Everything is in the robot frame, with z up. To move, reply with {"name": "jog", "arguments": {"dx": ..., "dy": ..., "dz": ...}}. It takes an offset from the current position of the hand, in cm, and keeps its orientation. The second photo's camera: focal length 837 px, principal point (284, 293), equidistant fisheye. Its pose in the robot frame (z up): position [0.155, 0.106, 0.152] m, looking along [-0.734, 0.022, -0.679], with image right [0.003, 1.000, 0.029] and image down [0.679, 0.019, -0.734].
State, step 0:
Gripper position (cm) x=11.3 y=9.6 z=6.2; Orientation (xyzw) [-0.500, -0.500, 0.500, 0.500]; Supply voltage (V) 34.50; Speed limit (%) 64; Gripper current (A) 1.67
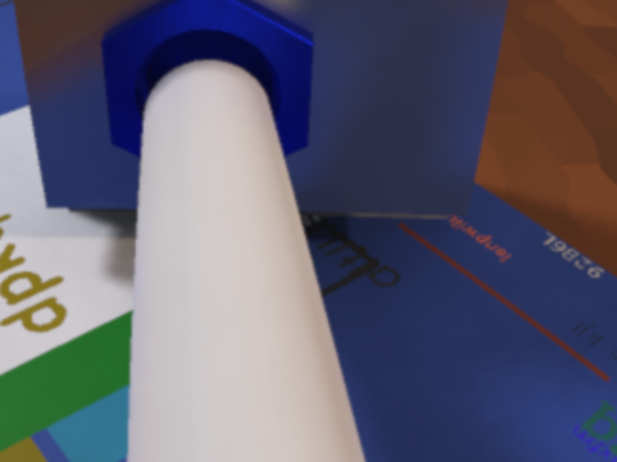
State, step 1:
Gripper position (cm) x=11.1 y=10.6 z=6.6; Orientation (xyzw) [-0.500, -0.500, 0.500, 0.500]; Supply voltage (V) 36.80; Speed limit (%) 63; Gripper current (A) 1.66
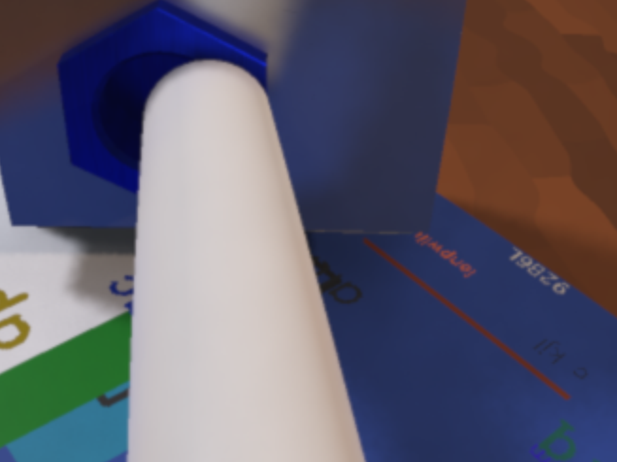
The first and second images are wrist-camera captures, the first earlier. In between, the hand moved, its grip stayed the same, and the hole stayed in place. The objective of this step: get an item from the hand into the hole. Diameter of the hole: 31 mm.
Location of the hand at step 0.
x=11.3 y=9.6 z=6.2

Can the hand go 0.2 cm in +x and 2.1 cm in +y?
{"name": "jog", "arguments": {"dx": 0.2, "dy": 2.1, "dz": 0.0}}
